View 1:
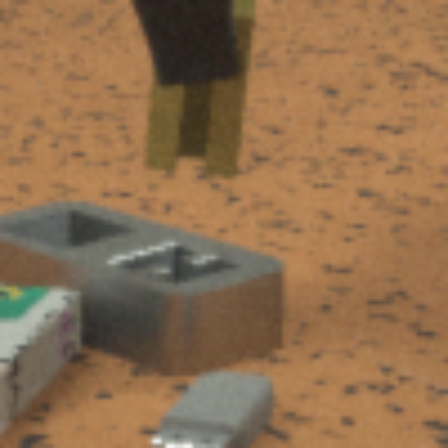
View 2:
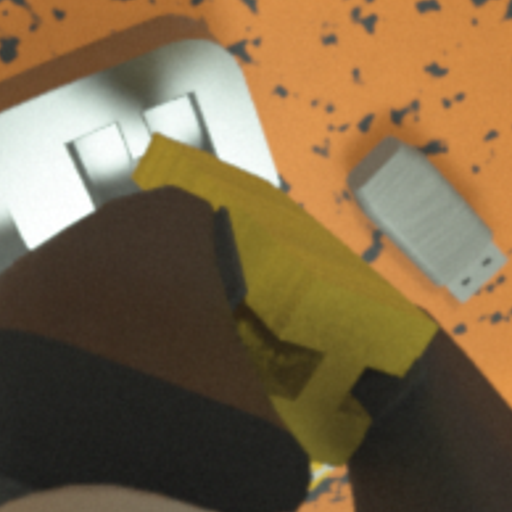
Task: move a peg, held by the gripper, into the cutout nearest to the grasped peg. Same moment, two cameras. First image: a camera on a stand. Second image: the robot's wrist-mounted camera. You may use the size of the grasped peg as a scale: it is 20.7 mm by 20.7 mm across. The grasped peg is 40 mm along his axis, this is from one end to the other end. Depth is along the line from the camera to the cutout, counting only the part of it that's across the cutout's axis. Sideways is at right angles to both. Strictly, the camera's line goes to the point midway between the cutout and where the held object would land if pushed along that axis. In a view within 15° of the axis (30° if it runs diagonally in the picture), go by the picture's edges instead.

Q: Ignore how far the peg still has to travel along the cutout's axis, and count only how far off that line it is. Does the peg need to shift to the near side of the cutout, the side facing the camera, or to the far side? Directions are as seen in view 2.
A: far
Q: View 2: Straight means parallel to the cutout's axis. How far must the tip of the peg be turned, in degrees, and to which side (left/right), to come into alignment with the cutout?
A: 13 degrees, right
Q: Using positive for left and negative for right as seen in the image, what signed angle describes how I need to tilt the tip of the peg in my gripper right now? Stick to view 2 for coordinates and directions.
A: -13°
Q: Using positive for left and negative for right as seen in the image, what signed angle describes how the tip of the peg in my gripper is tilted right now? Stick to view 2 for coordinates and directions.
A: 13°
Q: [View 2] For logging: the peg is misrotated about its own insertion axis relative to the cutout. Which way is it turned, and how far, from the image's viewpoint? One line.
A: counterclockwise 40 degrees
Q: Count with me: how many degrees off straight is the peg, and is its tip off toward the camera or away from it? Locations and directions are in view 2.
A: 7 degrees, toward the camera.
